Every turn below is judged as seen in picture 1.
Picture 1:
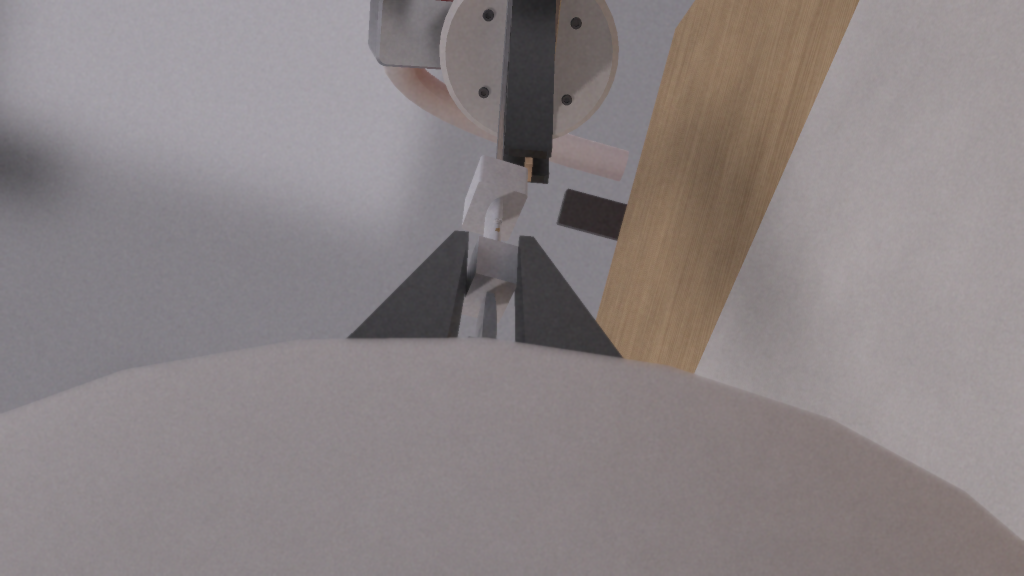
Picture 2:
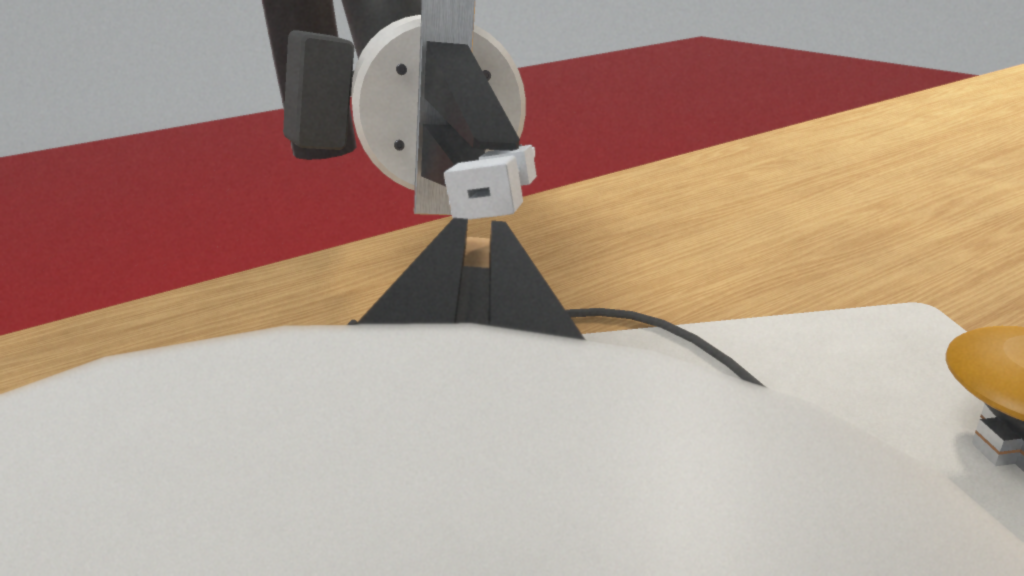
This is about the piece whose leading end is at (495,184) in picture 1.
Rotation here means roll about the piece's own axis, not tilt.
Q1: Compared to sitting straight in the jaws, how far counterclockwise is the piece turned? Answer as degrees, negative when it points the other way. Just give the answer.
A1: -14.7

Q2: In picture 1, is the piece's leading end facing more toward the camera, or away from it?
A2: Away
